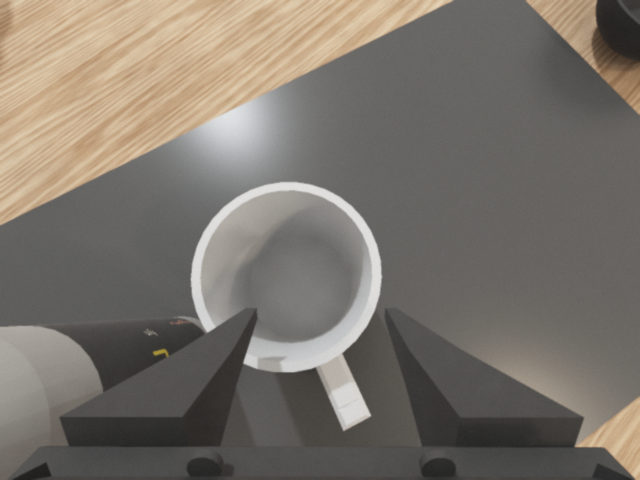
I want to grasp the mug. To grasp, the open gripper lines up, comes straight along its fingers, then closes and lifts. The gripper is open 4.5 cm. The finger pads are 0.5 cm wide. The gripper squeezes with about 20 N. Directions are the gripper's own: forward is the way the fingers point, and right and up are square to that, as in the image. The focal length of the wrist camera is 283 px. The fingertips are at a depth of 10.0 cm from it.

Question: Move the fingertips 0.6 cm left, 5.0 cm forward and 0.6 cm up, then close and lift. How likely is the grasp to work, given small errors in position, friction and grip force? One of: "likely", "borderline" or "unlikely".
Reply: unlikely

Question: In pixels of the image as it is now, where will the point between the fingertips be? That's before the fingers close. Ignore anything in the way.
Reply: (310, 252)

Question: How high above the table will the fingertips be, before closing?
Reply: 4.9 cm
